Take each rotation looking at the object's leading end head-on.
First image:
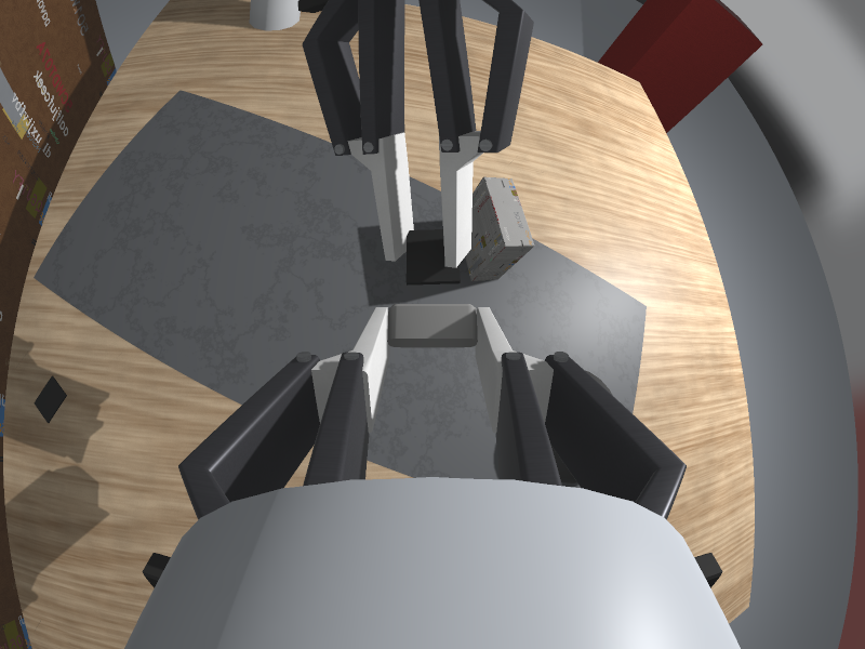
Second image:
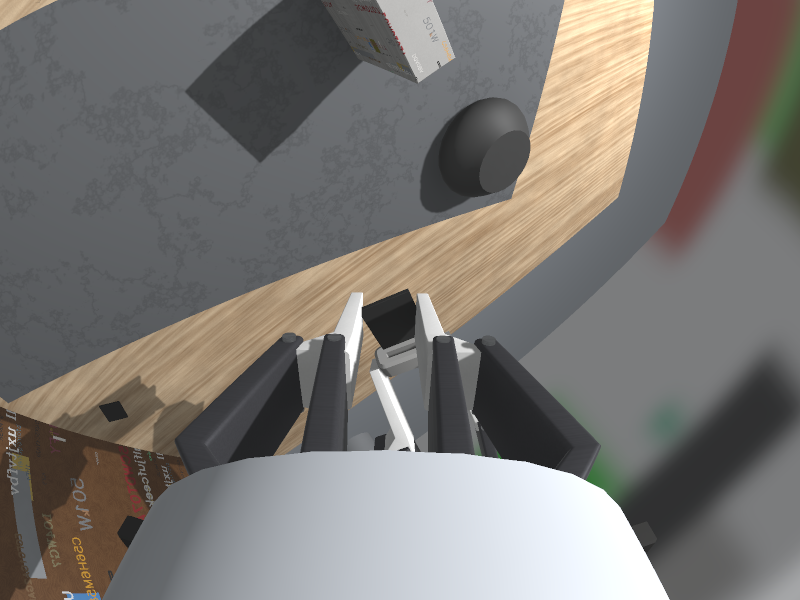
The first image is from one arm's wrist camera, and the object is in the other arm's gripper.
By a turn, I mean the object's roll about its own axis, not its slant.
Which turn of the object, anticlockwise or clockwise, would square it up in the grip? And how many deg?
13 degrees anticlockwise
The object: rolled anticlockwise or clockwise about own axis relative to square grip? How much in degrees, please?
13 degrees clockwise
